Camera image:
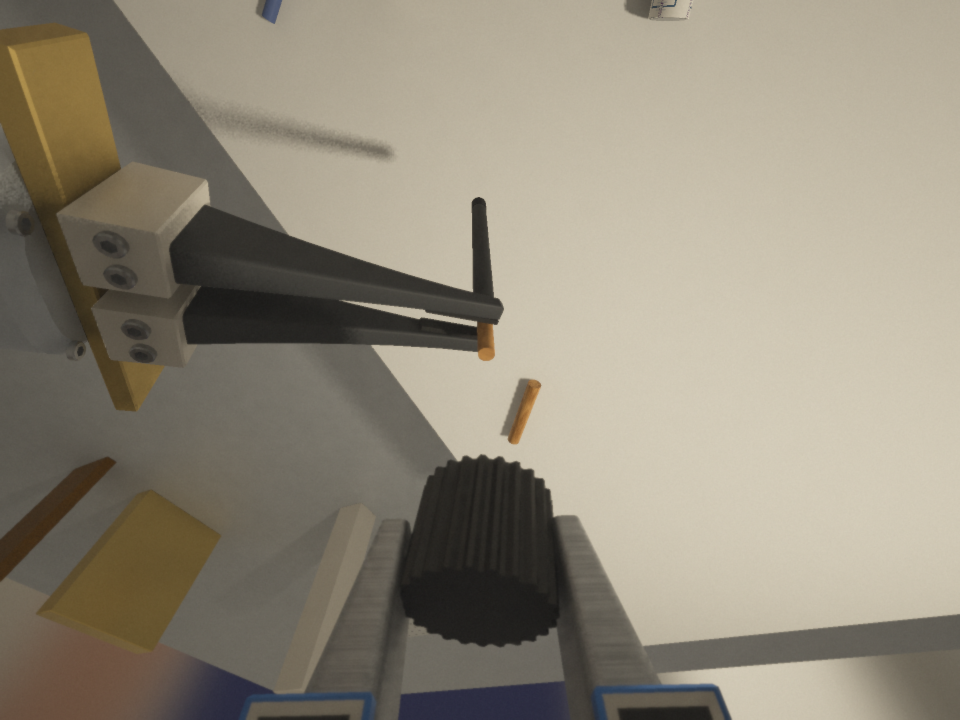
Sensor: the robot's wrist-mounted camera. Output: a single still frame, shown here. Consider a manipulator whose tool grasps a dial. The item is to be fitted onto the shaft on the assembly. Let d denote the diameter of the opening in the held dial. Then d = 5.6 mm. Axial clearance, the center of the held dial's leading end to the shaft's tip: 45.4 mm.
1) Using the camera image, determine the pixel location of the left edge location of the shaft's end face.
(477, 354)

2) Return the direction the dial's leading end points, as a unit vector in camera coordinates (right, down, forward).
[0.10, -0.55, 0.83]

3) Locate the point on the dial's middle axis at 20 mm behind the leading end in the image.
(478, 589)

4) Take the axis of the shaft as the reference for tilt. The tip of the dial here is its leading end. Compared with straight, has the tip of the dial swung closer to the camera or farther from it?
farther

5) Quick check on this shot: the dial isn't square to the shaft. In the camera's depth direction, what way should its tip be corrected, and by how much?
Toward the camera, 7°

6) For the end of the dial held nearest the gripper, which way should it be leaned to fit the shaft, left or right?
right

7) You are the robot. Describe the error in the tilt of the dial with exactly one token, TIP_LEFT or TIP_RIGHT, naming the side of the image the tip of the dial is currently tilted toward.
TIP_RIGHT

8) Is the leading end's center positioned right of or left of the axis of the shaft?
left

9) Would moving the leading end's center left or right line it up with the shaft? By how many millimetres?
right, 1.5 mm

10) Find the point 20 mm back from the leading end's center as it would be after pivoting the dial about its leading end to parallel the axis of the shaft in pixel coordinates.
(490, 595)

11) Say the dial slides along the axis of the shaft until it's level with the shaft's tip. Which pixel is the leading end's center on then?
(482, 368)

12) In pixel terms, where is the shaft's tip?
(486, 354)

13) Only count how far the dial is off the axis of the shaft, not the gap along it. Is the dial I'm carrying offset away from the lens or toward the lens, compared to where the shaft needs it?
It's offset away from the lens.

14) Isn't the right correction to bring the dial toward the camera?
Yes

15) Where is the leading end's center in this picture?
(487, 499)

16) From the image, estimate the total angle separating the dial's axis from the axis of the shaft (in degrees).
9 degrees
